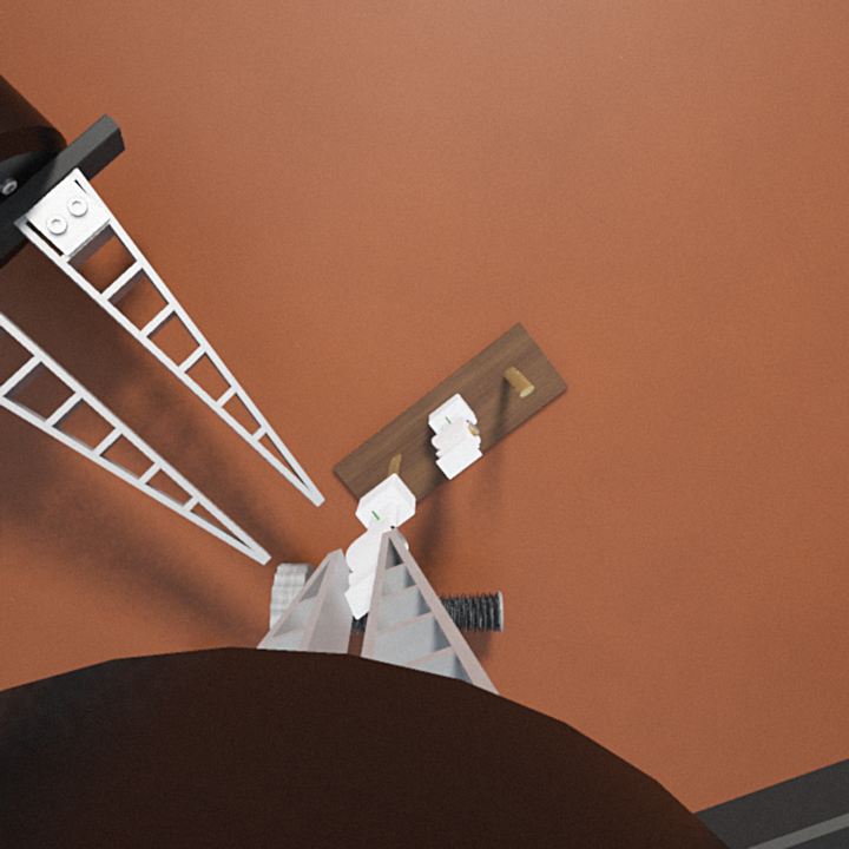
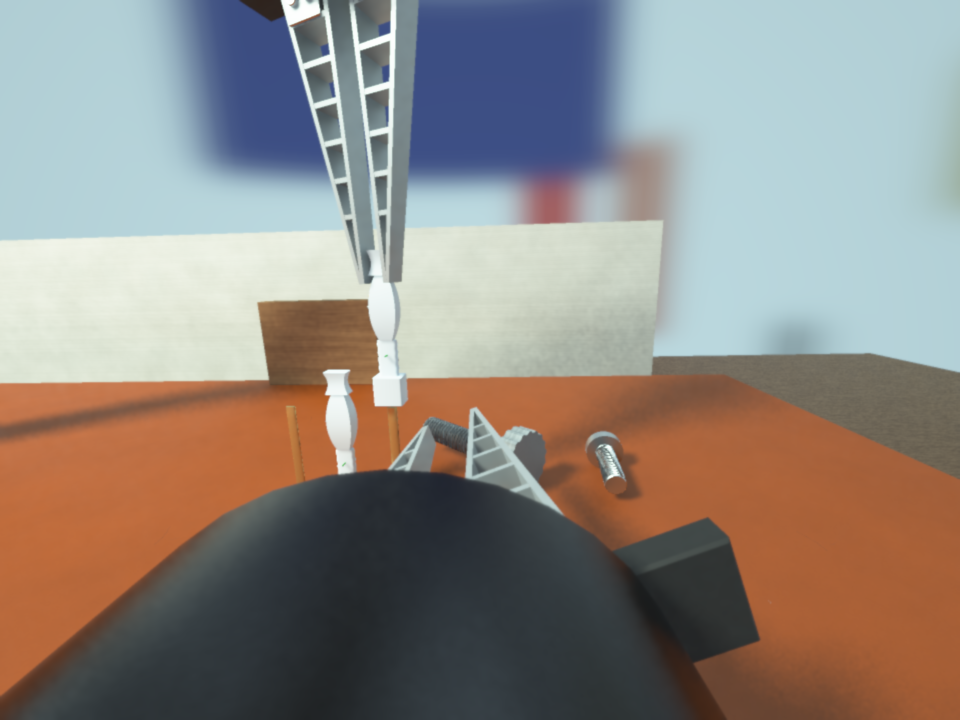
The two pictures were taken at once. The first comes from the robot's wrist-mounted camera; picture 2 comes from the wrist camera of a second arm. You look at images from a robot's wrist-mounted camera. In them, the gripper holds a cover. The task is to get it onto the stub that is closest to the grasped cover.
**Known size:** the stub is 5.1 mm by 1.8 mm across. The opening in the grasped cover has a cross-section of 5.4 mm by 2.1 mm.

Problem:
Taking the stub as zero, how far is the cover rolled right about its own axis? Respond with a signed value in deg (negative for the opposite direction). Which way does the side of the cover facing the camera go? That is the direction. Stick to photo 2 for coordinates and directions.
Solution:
0
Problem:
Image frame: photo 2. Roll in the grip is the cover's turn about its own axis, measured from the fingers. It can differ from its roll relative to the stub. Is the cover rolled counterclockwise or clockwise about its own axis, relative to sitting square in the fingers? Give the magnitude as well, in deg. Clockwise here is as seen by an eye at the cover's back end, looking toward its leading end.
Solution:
Counterclockwise, 17°
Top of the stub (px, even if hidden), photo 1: [388, 497]
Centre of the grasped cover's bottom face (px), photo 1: [388, 499]
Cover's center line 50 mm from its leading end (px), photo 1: [376, 554]
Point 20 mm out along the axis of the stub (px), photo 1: [384, 515]
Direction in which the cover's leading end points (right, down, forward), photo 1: [0.01, -0.18, 0.98]
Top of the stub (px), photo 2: [392, 407]
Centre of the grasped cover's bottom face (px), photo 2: [391, 403]
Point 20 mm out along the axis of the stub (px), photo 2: [389, 369]
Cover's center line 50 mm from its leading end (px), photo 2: [384, 304]
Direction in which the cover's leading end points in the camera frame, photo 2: [0.02, 0.98, 0.22]
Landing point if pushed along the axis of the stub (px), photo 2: [392, 407]
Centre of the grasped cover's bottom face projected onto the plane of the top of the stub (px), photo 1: [388, 497]
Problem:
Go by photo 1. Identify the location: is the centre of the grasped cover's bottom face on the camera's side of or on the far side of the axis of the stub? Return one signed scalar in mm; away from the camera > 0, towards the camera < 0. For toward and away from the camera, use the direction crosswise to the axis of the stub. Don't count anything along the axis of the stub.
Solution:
0
